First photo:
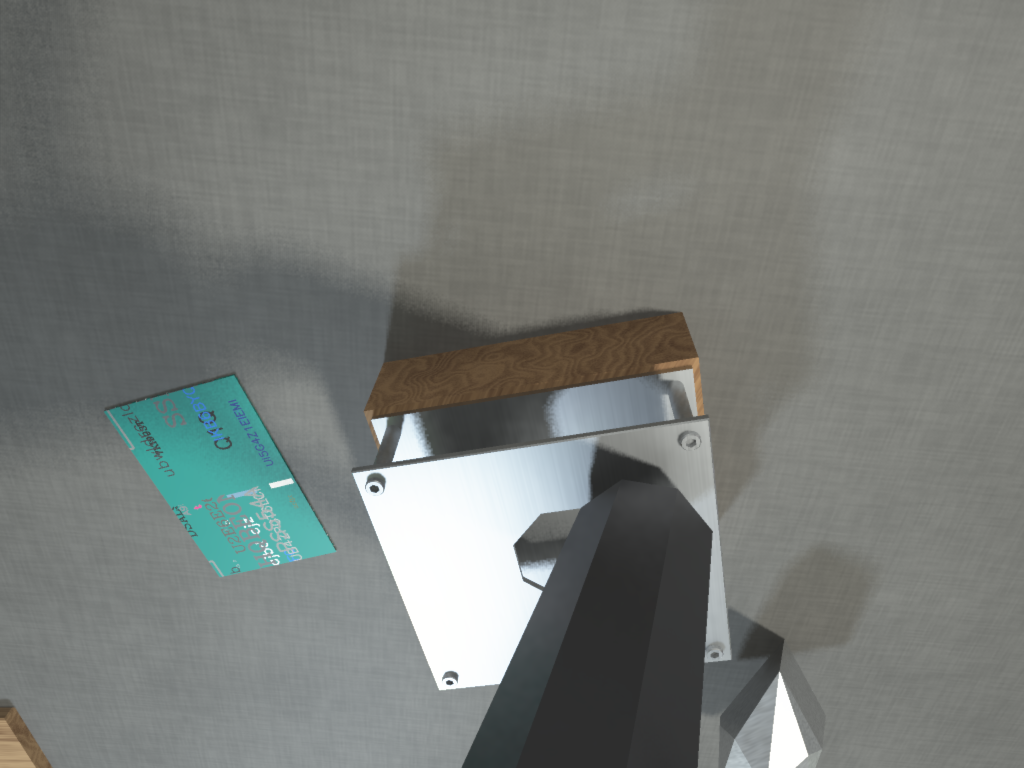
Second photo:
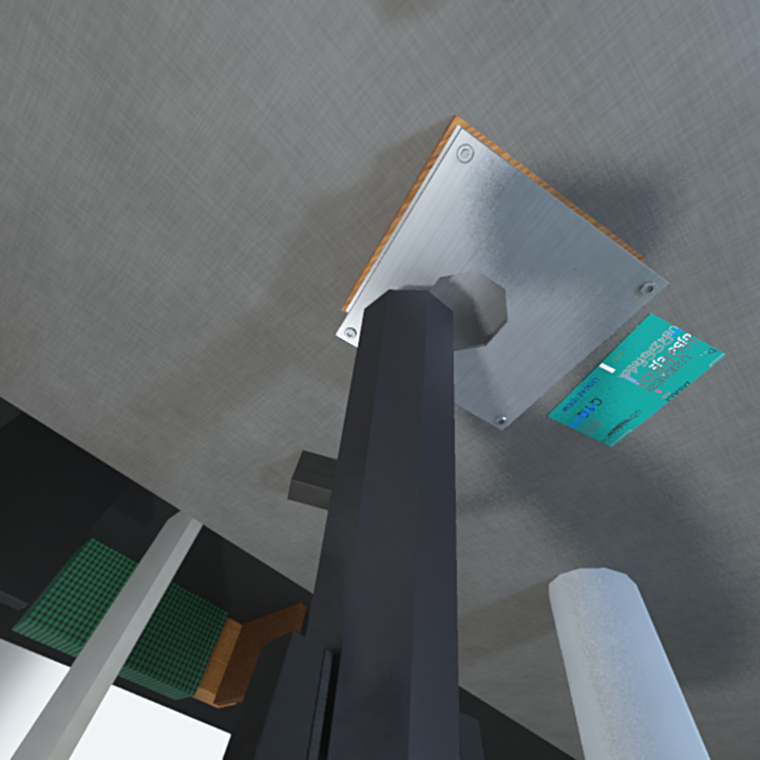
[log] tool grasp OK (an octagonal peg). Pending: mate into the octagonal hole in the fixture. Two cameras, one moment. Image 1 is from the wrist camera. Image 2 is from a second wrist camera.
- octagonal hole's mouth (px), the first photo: [576, 556]
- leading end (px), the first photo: [642, 543]
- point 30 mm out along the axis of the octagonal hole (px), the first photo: [580, 638]
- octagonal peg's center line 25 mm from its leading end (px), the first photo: [630, 592]
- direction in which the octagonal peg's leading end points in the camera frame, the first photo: [0.28, -0.27, 0.92]
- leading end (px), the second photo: [407, 323]
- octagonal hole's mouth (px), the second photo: [463, 313]
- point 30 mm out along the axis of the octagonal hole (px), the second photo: [468, 348]
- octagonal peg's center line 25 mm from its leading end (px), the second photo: [403, 371]
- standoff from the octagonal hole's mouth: 11.1 mm
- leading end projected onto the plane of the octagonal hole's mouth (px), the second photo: [409, 311]
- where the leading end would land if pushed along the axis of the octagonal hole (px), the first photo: [638, 515]
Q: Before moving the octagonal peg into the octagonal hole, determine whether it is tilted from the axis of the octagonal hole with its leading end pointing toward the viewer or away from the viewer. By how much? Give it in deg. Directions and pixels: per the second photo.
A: toward, 19°
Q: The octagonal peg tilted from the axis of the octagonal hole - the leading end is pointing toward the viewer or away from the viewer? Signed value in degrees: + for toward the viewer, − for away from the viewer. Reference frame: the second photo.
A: 19
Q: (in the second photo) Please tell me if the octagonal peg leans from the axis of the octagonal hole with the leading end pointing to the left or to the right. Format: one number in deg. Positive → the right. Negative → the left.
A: 1
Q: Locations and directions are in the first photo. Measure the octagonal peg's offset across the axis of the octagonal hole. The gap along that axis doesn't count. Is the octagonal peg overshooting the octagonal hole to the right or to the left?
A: right
